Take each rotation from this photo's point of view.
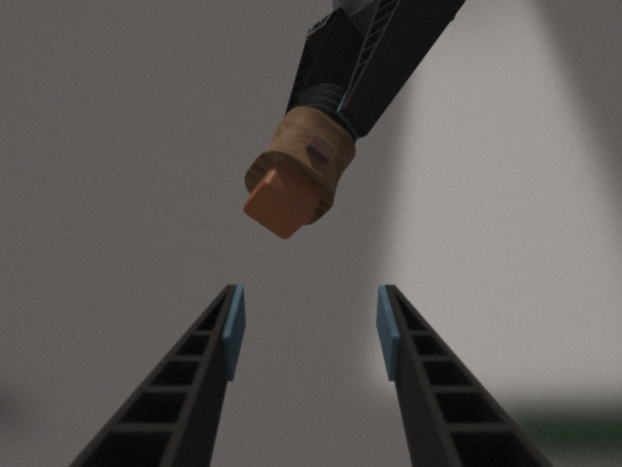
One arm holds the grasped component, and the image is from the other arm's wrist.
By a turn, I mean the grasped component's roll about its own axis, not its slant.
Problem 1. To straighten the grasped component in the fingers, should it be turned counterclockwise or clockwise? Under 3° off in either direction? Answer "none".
clockwise
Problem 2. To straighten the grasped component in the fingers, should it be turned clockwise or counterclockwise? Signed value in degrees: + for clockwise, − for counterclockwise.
17
